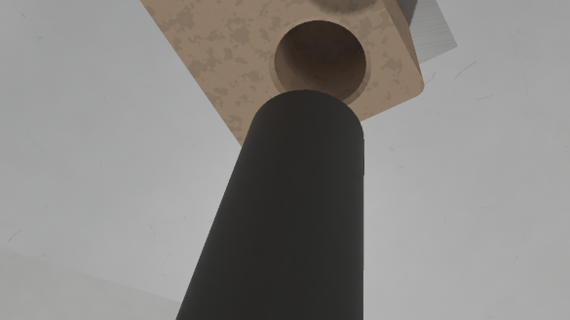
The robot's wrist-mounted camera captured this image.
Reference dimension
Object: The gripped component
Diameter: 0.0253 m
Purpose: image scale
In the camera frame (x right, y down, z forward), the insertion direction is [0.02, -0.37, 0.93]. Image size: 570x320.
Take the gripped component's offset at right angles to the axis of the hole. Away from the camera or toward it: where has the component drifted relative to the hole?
Away from it
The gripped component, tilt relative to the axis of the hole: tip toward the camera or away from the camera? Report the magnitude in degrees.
3.2° toward
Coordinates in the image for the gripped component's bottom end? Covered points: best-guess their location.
x=307, y=137
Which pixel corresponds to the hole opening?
x=319, y=66
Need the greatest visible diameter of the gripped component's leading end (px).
103
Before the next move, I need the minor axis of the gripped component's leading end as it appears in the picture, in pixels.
86
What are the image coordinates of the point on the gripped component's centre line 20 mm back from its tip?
x=296, y=197
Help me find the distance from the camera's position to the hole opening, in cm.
14.0 cm
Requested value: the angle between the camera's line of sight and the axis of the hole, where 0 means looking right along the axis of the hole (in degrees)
23.1
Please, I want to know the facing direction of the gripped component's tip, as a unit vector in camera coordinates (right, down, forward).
[0.02, -0.42, 0.91]
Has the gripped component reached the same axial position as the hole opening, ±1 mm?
no
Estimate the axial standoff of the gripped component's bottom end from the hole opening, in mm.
31
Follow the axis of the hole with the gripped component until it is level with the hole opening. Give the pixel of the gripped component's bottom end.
x=318, y=80
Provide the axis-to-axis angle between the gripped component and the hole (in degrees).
3.2
